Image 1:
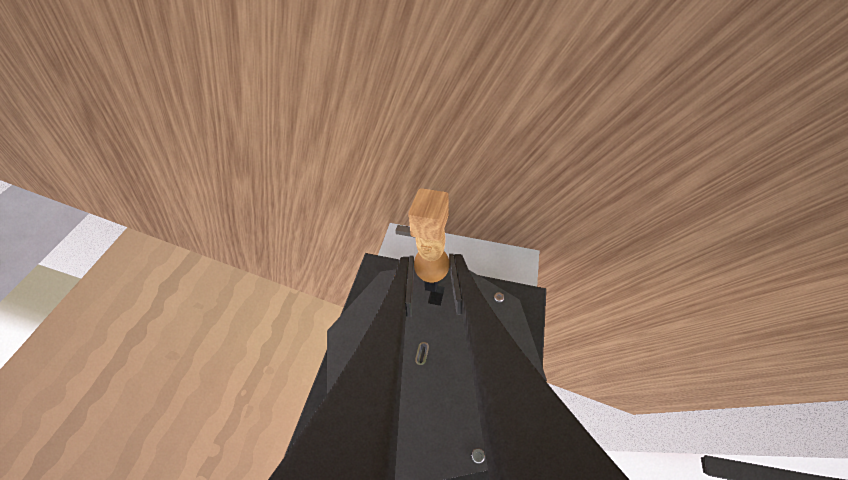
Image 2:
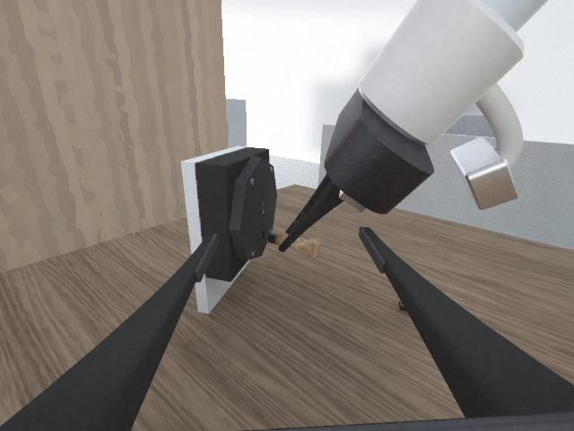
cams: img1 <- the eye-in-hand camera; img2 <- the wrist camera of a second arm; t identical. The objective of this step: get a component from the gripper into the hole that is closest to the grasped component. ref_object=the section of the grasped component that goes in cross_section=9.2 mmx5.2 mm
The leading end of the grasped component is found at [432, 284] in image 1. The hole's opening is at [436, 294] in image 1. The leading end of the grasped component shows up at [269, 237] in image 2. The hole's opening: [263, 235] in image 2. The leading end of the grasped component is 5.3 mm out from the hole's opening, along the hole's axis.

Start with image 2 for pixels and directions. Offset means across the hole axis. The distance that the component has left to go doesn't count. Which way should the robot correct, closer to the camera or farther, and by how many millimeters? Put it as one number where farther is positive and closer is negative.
-3.5 mm
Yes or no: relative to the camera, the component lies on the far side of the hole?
Yes
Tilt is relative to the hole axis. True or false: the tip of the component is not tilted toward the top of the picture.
False
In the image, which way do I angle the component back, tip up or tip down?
Tip down
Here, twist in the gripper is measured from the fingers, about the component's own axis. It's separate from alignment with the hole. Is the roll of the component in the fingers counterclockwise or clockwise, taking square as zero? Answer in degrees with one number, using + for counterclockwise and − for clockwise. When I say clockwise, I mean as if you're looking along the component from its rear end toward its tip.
-17
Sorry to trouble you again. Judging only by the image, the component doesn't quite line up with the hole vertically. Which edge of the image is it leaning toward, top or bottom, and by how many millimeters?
Bottom, 1.3 mm
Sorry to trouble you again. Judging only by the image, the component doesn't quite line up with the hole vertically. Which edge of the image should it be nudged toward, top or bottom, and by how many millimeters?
Top, 1.3 mm
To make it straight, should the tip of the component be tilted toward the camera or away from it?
The tip should be tilted 6° away from the camera.
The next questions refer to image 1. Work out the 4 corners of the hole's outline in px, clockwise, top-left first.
[432, 284], [444, 287], [440, 305], [427, 303]
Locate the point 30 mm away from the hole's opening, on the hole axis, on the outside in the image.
[437, 263]
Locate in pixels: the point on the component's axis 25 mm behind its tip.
[431, 251]
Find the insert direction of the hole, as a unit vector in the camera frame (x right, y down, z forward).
[-0.01, 0.57, 0.82]
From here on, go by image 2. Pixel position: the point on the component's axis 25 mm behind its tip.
[292, 242]
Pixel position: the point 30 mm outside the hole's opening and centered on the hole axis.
[291, 239]
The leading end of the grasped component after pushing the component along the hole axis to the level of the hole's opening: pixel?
[264, 236]
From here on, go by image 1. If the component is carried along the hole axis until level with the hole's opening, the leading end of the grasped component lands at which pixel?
[432, 289]
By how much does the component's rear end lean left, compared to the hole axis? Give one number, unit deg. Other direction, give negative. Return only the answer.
2
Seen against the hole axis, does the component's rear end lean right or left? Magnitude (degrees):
2° left
